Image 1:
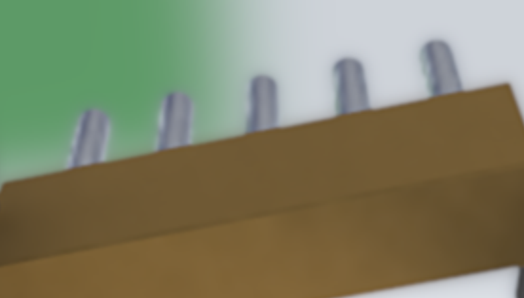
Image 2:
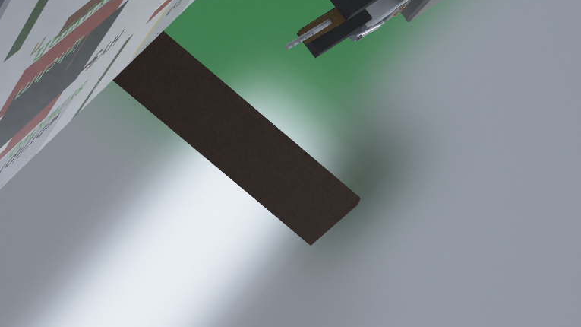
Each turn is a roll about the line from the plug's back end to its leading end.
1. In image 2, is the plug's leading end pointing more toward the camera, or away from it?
Toward

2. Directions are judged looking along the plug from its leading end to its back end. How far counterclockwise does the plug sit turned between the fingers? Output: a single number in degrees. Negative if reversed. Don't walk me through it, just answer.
-13

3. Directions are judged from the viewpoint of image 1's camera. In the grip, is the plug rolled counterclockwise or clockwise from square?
Counterclockwise
